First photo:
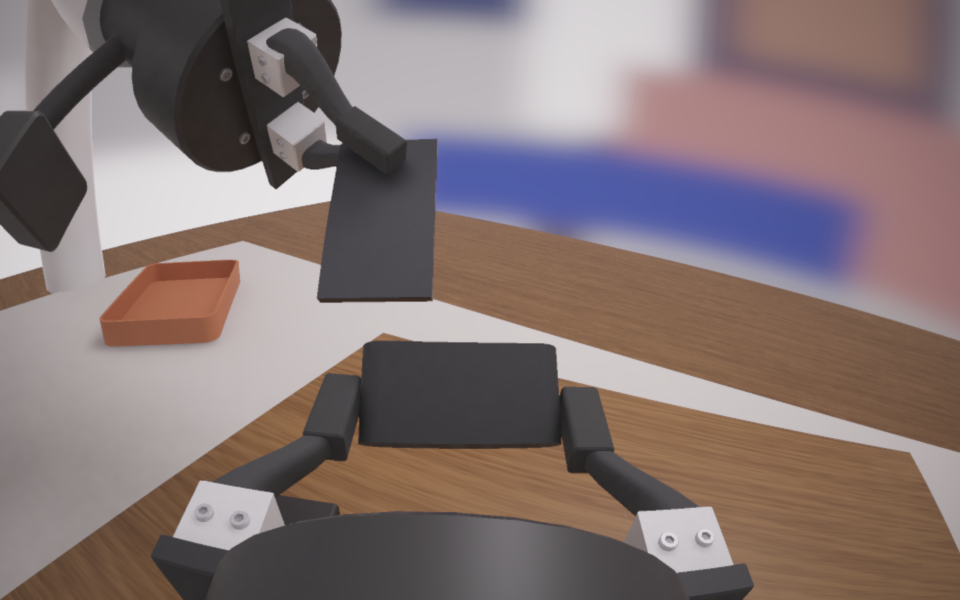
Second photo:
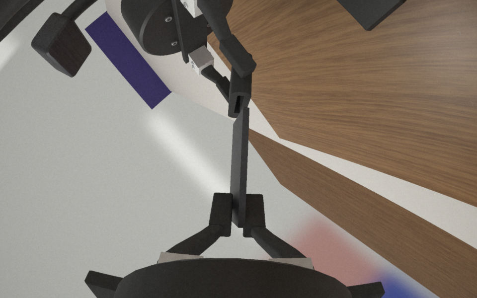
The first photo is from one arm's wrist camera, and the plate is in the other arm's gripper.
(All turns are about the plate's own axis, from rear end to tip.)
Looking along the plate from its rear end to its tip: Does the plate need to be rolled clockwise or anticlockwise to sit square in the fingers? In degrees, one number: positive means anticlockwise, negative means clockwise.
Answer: 9.6
